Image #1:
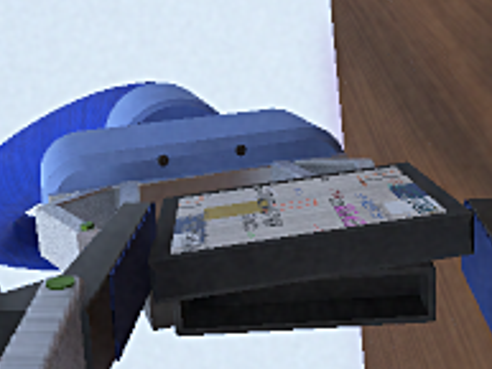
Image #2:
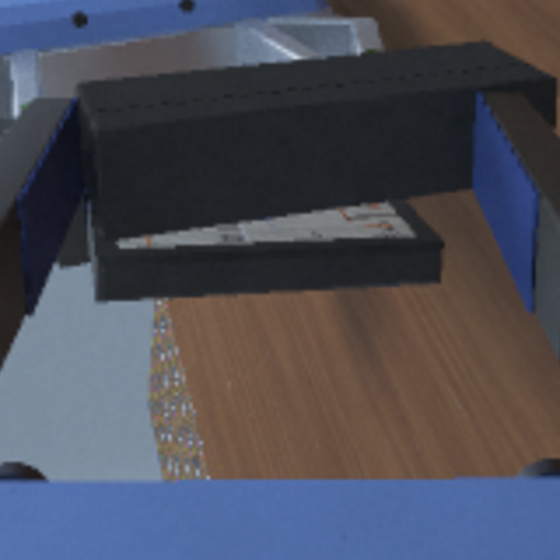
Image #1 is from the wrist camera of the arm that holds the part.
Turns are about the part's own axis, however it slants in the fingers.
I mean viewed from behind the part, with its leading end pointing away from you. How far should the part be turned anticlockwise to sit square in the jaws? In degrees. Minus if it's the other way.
-7
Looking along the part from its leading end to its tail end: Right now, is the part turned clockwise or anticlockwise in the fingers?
Clockwise
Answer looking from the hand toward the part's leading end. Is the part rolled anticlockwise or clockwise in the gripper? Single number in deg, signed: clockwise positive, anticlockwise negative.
-7
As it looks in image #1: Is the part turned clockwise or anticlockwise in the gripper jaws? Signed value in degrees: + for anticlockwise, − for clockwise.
7
